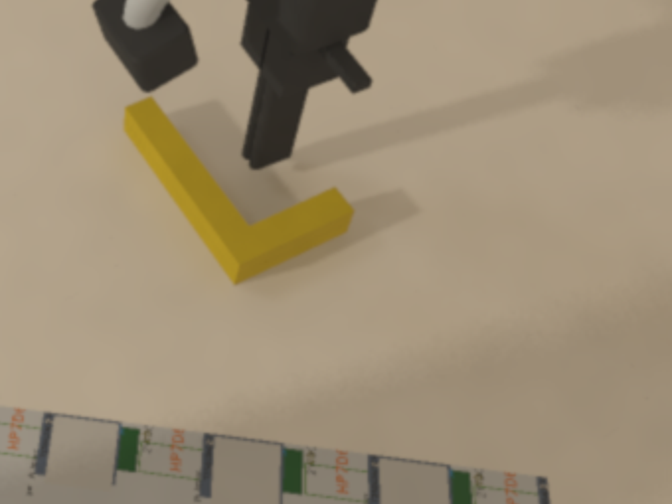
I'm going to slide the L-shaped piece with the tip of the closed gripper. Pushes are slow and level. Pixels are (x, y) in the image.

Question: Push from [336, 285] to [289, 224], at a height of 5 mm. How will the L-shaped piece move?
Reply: It slides, and turns counterclockwise by about 5° (seen from above).

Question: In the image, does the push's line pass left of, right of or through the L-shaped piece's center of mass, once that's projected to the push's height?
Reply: Right of it
